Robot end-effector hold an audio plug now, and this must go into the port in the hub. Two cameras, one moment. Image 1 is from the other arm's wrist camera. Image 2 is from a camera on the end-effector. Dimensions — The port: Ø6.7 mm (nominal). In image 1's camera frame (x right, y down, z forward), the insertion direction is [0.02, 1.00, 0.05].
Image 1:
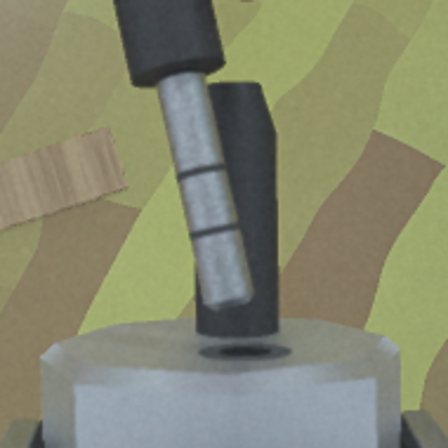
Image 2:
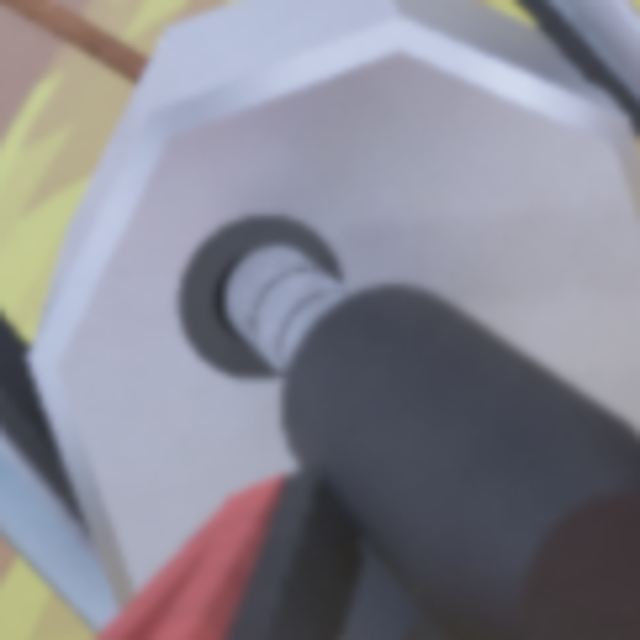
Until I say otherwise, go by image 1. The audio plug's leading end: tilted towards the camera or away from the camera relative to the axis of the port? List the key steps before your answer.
If it were straight, the audio plug would be seen about 82° from end-on
It's seen about 87° from end-on
Its rear end leans 87 - 82 = 5° away from the camera, so its leading end points towards the camera
So: towards

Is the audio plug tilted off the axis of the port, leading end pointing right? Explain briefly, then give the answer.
Leading end at (230, 306)
30 mm back along its center line: (178, 73)
If it were straight, that would be at (225, 63)
The difference has a component of 48.1 px left
At about 8.02 px/mm, that's 48.1 / 8.02 = 6.0 mm
Its rear end leans asin(6.0 / 30) = 12° that way, so its leading end points right
So: yes

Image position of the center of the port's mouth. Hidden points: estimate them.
(244, 351)

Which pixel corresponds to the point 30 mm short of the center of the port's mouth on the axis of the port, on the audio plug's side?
(240, 113)

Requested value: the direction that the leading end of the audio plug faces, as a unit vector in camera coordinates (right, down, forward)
[0.22, 0.98, -0.04]

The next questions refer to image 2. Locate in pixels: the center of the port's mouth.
(261, 297)

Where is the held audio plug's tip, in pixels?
(269, 291)

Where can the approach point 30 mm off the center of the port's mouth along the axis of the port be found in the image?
(266, 439)

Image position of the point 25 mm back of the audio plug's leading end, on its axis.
(362, 373)

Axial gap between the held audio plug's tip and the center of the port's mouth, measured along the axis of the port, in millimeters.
6.0 mm

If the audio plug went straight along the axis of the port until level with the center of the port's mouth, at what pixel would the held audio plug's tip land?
(268, 268)

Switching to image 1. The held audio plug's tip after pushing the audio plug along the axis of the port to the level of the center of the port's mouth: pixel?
(231, 353)
